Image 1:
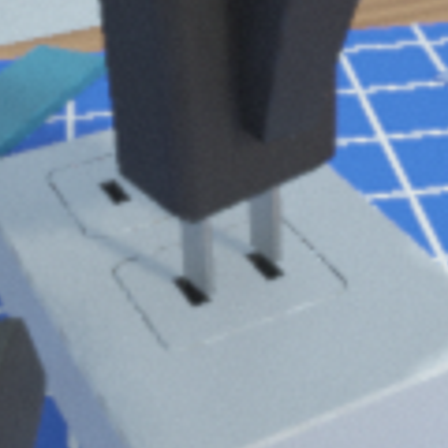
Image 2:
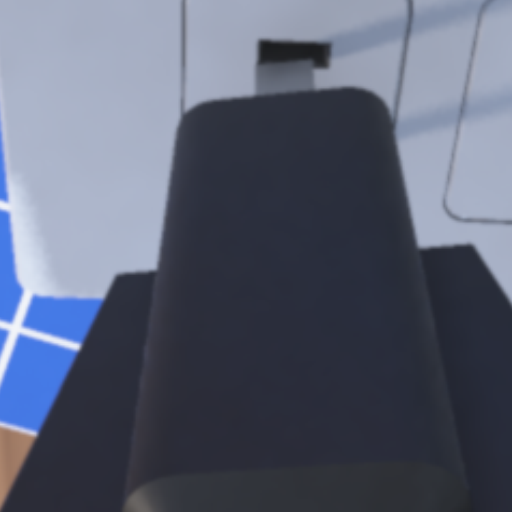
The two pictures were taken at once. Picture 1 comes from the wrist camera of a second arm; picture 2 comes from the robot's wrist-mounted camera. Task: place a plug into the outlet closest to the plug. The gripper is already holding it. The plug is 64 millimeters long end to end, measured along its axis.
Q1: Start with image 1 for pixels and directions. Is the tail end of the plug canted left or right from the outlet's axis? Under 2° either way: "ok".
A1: ok
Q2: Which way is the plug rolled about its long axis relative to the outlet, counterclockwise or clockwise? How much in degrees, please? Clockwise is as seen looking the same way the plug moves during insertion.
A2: Counterclockwise, 9°
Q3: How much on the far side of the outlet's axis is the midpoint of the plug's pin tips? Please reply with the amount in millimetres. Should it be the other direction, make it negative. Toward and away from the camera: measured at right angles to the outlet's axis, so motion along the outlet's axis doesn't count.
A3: +0.4
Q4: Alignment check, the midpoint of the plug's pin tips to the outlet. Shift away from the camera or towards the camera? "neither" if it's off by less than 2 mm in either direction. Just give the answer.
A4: neither
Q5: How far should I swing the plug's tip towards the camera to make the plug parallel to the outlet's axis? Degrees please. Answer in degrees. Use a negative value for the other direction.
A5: 0
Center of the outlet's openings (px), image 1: (228,277)
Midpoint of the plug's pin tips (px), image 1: (233,269)
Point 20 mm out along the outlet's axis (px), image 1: (222,168)
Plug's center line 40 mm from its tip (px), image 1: (222,33)
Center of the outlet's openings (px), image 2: (289,104)
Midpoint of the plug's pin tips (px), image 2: (289,116)
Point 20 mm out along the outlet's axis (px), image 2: (294,207)
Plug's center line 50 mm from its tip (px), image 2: (303,472)
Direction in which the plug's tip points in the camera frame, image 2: [0.02, -0.56, 0.83]
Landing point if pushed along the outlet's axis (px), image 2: (289,111)
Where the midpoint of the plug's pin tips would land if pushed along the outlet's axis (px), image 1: (233,275)
